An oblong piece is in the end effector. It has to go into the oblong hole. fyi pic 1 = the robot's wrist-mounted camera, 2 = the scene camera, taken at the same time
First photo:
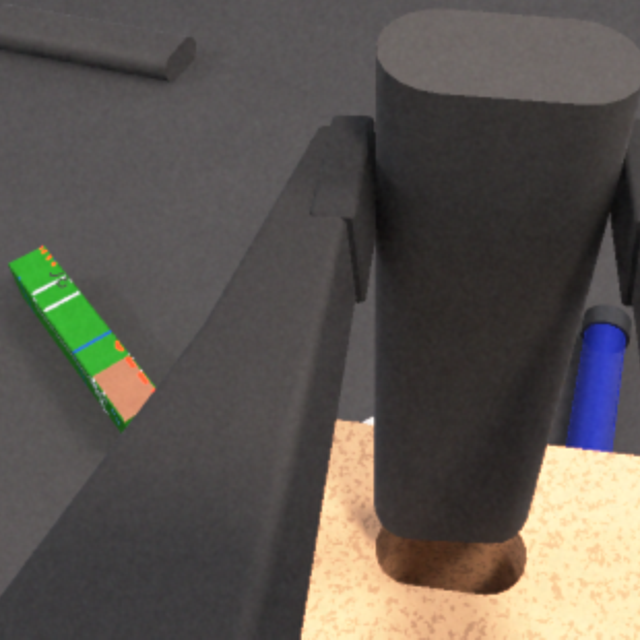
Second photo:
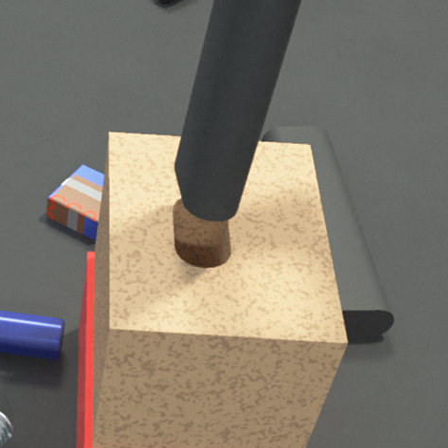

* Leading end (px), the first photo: (451, 501)
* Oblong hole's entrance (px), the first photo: (450, 550)
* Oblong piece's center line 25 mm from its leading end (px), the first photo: (459, 444)
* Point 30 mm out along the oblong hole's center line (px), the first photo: (451, 480)
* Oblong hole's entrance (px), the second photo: (201, 230)
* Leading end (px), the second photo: (205, 187)
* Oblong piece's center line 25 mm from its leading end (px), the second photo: (223, 119)
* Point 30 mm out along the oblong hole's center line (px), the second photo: (217, 157)
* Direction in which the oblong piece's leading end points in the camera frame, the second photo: [-0.10, 0.69, 0.72]
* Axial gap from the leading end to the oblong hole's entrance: 18 mm
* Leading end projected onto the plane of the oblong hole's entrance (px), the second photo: (196, 230)
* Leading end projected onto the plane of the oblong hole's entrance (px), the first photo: (451, 542)
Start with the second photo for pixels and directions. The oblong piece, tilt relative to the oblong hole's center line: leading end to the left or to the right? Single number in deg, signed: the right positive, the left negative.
-2
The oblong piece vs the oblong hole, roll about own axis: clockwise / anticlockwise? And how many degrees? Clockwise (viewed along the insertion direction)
6 deg anticlockwise
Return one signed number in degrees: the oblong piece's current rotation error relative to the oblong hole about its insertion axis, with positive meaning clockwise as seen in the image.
-6
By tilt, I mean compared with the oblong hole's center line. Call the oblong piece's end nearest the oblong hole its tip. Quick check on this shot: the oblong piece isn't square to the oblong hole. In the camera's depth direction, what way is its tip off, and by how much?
Toward the camera, 4°
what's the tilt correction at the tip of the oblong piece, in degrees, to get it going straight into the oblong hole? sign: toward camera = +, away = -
-4°
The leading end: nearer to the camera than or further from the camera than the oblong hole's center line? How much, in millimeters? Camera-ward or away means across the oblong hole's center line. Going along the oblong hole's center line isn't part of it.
0 mm
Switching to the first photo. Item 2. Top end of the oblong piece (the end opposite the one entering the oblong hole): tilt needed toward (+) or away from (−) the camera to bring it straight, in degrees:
-4°
